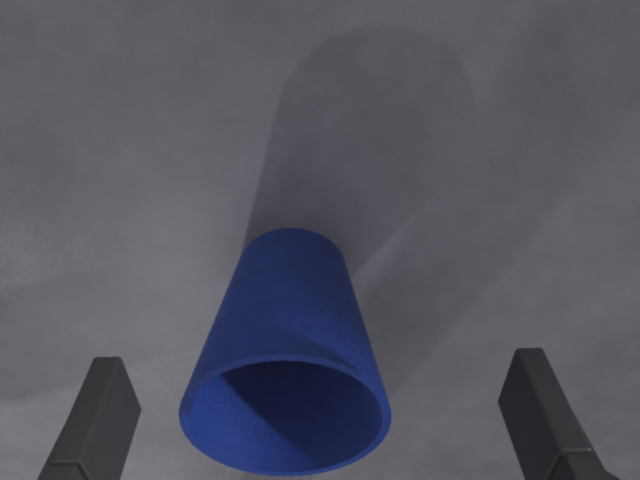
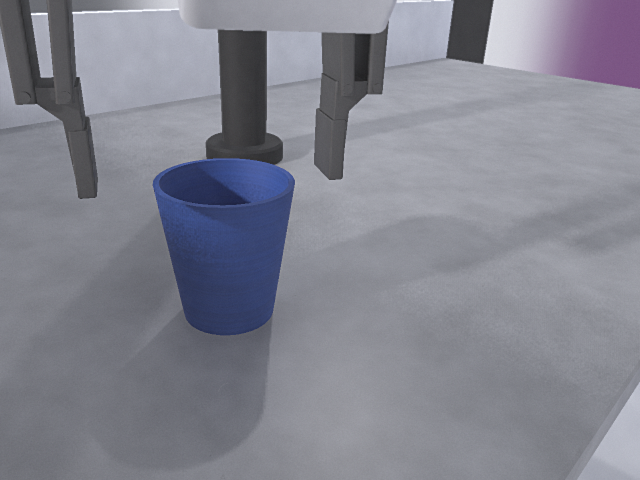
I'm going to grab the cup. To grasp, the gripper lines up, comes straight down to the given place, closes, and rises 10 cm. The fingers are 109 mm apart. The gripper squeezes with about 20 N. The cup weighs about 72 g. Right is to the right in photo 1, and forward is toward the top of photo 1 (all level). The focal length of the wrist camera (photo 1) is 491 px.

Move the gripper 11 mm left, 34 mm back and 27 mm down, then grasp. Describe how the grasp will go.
It's held firmly, and lifts cleanly.

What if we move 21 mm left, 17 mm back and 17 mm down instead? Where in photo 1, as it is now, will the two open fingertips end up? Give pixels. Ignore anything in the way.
[96, 373] and [417, 366]

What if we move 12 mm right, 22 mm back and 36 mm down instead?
[206, 339] and [494, 333]

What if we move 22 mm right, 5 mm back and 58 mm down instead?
[233, 266] and [510, 261]

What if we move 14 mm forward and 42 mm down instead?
[158, 254] and [475, 248]

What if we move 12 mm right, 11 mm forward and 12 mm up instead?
[155, 394] and [573, 385]

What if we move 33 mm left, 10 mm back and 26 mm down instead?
[64, 340] and [379, 334]

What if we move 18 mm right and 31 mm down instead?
[211, 308] and [529, 301]
